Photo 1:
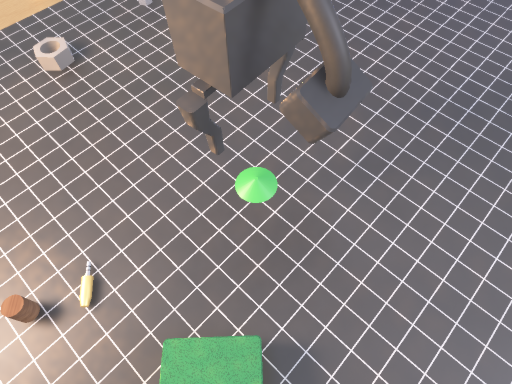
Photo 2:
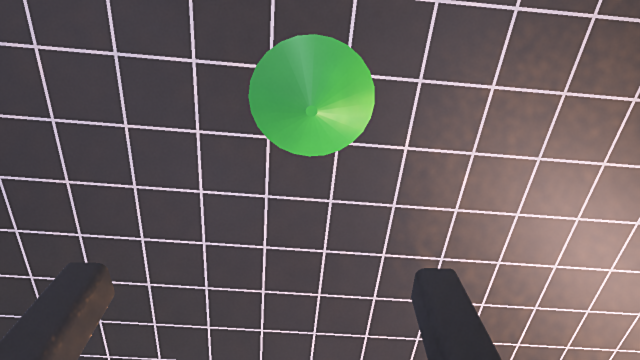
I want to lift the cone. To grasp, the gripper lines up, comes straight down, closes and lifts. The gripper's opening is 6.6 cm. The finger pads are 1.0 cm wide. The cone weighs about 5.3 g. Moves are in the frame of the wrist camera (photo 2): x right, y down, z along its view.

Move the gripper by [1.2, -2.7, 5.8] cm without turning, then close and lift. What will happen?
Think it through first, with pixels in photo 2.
Open fingertips: [226, 165] and [411, 168]
Their height above the table: 0.7 cm
Way in: clear.
Between the pads: nothing. They close 0.4 cm short of it.
Answer: The fingers miss it, and close on air.
